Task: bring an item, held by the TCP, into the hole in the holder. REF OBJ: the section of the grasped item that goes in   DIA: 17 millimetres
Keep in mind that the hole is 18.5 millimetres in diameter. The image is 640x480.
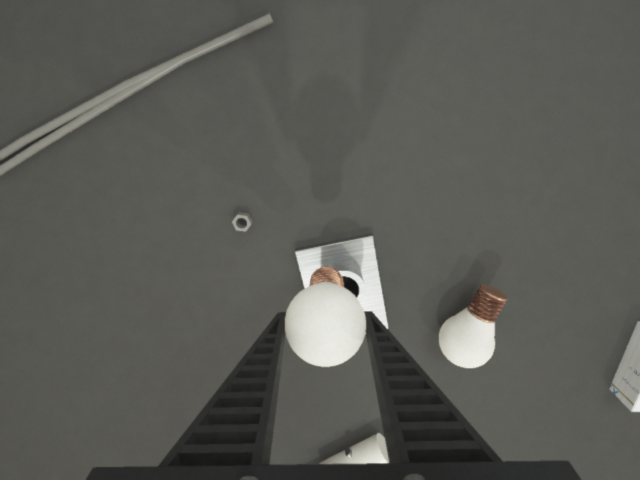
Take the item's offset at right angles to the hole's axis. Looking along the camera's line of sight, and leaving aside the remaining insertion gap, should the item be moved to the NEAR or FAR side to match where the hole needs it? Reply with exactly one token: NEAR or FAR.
FAR

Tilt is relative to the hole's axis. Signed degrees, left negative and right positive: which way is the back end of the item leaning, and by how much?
-2°

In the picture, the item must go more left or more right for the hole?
More right

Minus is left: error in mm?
-8.1 mm
